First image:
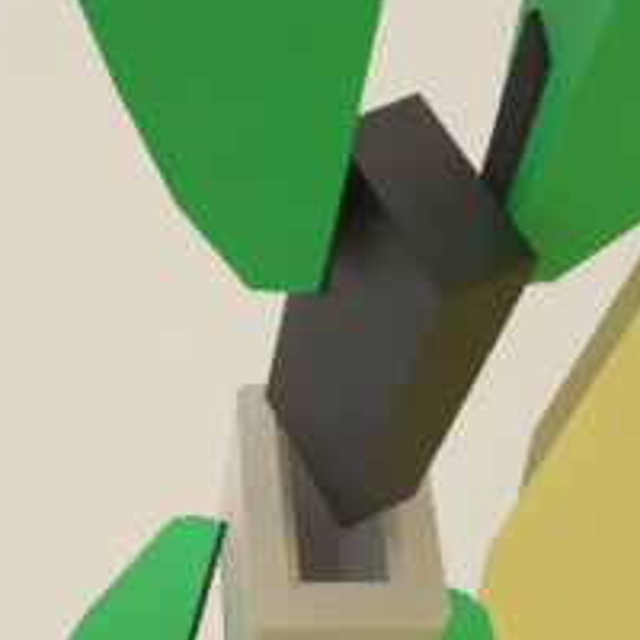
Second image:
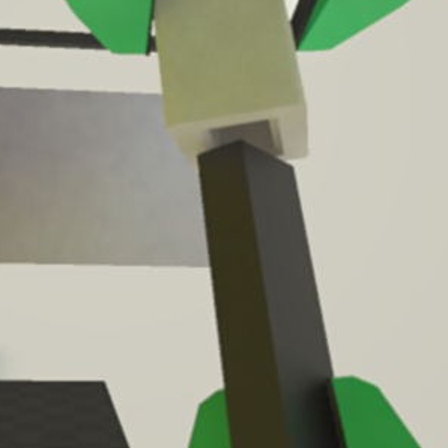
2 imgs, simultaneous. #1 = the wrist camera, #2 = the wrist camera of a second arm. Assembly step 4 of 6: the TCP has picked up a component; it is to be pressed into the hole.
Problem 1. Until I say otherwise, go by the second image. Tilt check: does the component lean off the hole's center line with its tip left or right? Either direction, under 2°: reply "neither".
neither

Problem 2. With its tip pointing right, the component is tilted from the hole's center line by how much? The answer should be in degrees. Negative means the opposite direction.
0

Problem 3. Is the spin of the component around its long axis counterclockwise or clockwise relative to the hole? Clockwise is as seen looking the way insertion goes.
Counterclockwise

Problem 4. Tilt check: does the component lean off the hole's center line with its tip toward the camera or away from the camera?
Away

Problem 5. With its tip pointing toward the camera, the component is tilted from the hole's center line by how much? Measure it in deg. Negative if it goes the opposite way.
-5

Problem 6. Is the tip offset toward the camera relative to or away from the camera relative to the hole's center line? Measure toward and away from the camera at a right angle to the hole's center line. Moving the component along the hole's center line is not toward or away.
Away

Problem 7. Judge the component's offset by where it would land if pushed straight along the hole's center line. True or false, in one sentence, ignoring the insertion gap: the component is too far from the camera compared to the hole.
True, it is too far from the camera.

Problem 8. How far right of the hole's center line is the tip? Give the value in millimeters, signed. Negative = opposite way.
0.0

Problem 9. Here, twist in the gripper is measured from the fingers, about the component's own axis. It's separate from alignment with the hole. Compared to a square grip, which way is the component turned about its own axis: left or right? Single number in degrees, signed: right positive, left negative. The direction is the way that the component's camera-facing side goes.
-25
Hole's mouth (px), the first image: (338, 499)
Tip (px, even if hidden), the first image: (337, 447)
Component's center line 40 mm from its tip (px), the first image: (414, 233)
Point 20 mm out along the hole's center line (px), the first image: (369, 397)
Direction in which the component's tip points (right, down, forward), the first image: [-0.03, 0.45, 0.89]
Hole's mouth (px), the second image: (243, 143)
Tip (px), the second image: (246, 158)
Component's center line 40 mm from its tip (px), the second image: (289, 433)
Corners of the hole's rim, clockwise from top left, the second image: (206, 131), (269, 121), (276, 154), (222, 162)
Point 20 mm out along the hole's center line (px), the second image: (265, 274)
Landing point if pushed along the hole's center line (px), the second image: (245, 153)
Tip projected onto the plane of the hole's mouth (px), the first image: (335, 451)

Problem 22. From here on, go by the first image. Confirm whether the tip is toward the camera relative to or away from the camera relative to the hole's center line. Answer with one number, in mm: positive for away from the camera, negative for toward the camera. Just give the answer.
5.3

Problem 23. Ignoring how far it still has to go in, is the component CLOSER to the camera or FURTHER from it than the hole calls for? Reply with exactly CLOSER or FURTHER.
FURTHER
